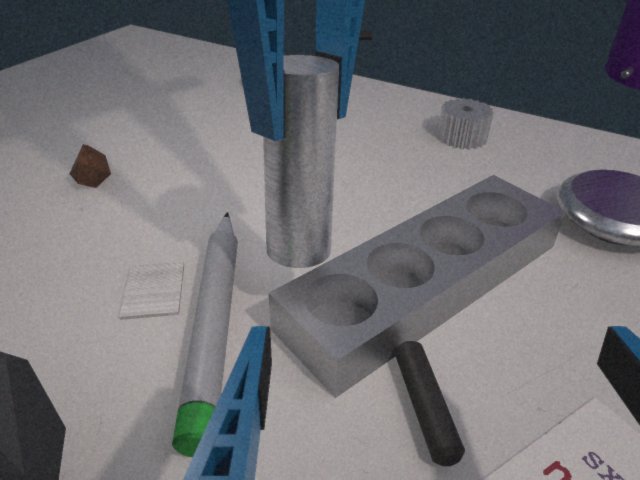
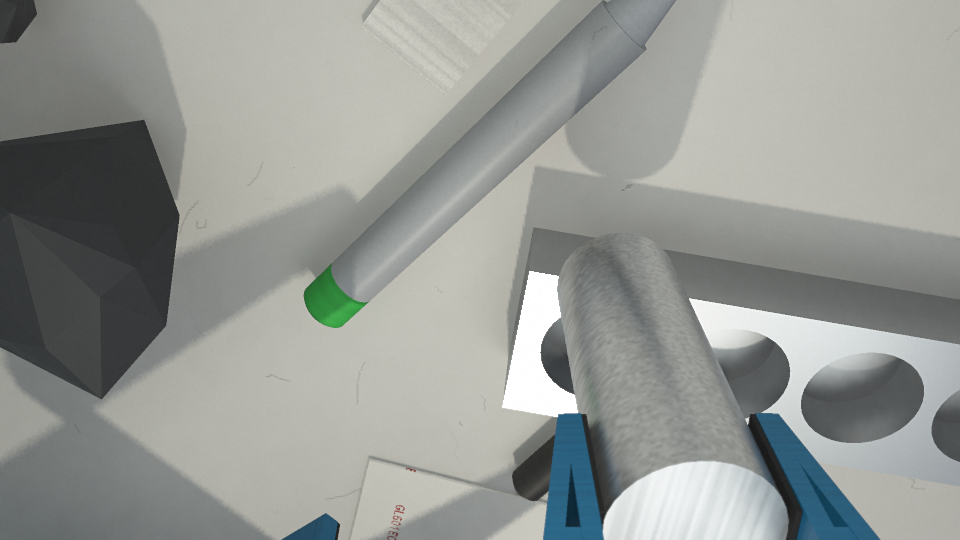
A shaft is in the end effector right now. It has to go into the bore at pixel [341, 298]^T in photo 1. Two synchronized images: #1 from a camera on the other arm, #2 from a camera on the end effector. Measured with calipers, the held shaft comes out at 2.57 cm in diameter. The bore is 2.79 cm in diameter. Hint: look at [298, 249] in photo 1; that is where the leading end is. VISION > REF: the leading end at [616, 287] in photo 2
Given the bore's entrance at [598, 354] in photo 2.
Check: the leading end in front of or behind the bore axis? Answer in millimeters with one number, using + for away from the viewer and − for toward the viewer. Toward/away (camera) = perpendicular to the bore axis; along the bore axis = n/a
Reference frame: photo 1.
18
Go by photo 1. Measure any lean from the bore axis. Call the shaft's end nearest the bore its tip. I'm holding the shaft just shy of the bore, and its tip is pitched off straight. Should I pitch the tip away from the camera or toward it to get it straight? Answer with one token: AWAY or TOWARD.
AWAY
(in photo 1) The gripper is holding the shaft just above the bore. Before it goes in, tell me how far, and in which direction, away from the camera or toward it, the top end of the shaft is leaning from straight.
7 degrees, away from the camera
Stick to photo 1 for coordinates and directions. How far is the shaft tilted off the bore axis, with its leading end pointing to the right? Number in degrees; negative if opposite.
-1
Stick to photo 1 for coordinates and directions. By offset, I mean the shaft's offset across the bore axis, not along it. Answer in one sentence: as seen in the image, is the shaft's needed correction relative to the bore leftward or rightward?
Its needed correction is rightward.
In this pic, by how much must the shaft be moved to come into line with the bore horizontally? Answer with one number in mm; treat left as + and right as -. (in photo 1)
-17 mm
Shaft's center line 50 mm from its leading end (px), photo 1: [299, 129]
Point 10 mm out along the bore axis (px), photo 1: [342, 279]
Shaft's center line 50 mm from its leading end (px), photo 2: [662, 432]
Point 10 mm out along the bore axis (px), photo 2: [599, 380]
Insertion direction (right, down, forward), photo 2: [0.10, -0.51, 0.85]
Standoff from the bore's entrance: 9 mm
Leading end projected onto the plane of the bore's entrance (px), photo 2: [614, 266]
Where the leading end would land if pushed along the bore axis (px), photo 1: [299, 266]
